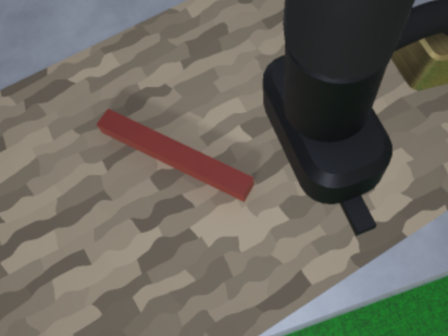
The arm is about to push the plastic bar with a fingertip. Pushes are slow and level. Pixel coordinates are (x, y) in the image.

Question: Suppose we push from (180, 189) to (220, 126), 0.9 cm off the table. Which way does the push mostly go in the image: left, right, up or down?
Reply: up

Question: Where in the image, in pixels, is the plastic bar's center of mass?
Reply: (174, 153)

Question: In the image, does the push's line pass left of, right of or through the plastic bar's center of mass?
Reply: Right of it

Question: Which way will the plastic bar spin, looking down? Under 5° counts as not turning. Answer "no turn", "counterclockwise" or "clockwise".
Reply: counterclockwise
